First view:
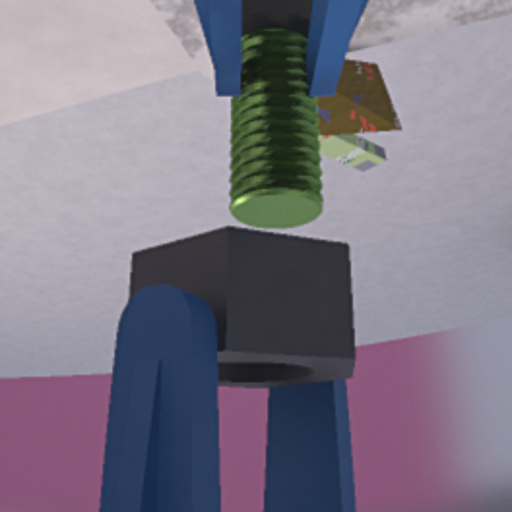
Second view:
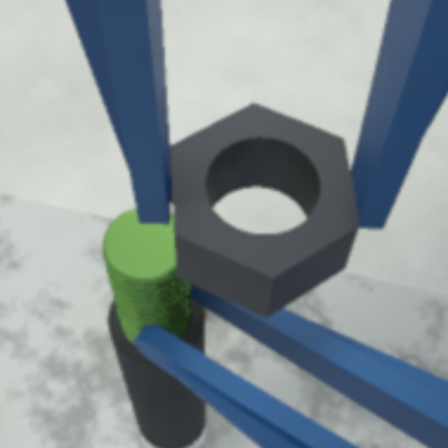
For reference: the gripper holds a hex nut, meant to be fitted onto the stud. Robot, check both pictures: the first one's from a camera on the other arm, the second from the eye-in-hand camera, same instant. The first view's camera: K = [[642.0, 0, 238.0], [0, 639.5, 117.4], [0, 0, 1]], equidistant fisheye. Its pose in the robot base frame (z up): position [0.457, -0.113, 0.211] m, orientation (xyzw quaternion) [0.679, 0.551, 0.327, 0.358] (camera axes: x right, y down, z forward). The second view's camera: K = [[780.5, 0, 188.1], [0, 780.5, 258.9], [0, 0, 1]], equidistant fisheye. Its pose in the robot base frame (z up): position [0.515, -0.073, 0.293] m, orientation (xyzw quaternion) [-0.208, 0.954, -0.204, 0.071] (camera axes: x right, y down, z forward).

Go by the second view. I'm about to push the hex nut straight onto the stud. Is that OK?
Not yet. Shift the hex nut 19 mm to the left and 8 mm away from the viewer. Then guide it straight on.
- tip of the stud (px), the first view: [276, 212]
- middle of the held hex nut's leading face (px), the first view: [246, 267]
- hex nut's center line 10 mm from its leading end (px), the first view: [246, 344]
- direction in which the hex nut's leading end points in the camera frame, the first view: [0.01, -0.85, 0.53]
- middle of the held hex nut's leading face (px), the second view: [257, 231]
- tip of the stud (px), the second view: [144, 242]
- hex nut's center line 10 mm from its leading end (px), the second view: [261, 197]
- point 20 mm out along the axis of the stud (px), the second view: [135, 179]
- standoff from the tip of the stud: 16 mm
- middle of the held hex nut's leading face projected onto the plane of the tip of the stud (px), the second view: [252, 277]
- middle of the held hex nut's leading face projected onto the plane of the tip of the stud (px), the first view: [246, 156]

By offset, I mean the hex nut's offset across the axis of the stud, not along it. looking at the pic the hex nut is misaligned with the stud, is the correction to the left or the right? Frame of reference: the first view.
to the right

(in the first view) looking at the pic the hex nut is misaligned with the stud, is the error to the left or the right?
to the left

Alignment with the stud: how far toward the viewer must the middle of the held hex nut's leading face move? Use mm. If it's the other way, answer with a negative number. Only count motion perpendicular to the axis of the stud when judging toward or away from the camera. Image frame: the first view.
-20
